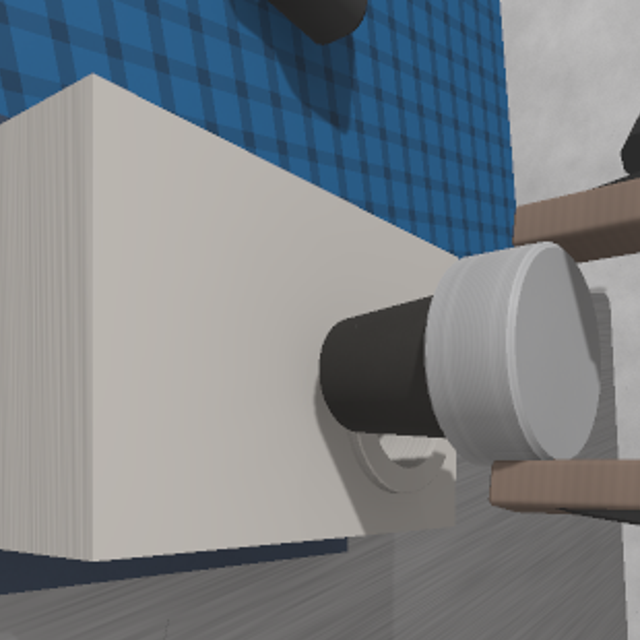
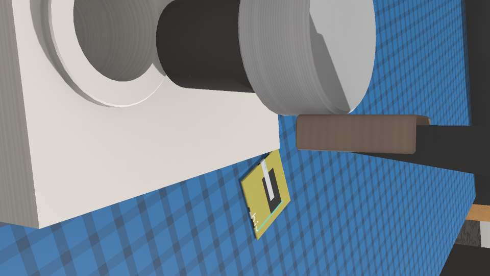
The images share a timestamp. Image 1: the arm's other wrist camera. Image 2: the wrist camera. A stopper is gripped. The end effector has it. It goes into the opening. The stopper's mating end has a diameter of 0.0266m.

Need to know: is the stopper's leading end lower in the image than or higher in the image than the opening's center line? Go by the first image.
Higher
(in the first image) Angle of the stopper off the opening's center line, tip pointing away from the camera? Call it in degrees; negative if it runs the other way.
0
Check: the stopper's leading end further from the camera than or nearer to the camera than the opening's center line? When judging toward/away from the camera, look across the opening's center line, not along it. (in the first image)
Nearer
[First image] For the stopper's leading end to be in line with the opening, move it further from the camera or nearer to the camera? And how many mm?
19.7 mm further
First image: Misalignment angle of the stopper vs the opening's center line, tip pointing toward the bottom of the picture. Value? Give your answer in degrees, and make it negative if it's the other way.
0
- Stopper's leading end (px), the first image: (358, 375)
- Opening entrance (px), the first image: (409, 410)
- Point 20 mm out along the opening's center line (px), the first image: (484, 405)
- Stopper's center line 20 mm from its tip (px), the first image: (439, 368)
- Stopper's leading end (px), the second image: (186, 43)
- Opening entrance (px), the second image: (120, 23)
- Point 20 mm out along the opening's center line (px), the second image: (187, 14)
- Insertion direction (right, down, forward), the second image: [-0.83, -0.02, 0.56]
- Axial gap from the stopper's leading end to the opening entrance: 2.0 mm
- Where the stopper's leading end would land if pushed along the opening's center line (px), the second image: (180, 44)
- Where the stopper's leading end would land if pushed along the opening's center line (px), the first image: (350, 376)
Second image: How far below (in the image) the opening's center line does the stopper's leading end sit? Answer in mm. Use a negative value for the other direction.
6.6
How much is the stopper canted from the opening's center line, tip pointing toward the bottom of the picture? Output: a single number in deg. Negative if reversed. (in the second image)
0
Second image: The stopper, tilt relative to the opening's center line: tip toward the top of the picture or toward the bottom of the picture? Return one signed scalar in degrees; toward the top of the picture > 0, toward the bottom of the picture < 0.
0
